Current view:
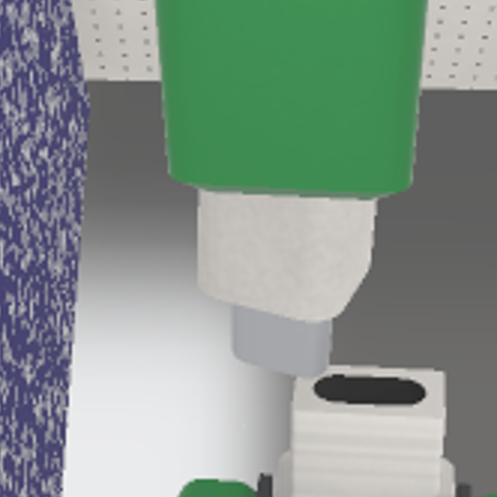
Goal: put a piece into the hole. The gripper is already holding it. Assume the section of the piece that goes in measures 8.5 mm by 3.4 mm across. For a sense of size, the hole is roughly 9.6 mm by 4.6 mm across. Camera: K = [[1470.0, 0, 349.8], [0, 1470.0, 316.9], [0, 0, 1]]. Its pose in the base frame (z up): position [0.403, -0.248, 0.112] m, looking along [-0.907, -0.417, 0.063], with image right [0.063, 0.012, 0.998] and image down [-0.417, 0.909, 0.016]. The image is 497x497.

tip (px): (279, 359)
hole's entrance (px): (369, 390)
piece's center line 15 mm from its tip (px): (288, 204)
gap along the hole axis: 3 mm
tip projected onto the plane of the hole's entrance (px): (279, 388)
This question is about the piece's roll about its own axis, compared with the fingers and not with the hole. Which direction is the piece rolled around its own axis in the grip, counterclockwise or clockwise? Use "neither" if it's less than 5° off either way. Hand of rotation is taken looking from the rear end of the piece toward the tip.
clockwise
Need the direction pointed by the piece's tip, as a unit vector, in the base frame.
[-0.86, 0.51, -0.03]
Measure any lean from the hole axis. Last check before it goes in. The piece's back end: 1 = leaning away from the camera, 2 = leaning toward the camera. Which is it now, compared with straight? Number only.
2
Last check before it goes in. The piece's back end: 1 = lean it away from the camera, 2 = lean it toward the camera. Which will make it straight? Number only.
1
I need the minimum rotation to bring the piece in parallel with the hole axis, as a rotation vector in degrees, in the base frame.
[1, 2, -6]
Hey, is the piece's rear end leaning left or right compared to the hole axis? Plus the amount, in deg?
right, 2°
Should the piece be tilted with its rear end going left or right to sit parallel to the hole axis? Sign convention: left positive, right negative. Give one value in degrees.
+2
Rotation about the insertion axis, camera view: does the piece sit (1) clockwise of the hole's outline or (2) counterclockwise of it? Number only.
1
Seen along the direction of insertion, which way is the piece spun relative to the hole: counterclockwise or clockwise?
It's spun clockwise.
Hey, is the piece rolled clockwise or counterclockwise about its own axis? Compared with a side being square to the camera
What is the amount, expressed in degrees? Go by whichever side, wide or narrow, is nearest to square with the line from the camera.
clockwise, 19°
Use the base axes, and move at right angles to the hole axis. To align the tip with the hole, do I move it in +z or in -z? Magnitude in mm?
+z, 8 mm
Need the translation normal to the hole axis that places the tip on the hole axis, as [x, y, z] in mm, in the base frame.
[0.2, 0.1, 7.6]
